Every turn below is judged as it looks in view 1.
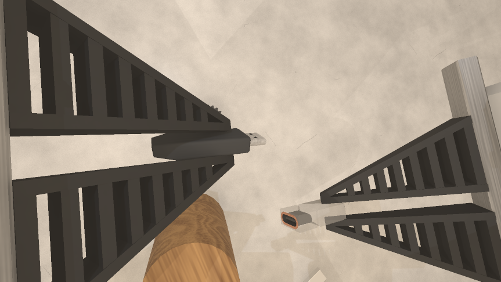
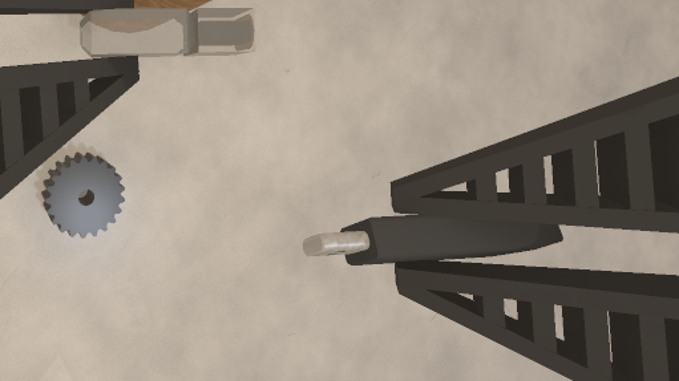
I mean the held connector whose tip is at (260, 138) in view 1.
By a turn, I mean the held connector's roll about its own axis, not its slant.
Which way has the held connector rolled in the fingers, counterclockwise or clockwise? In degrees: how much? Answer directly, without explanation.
24 deg clockwise
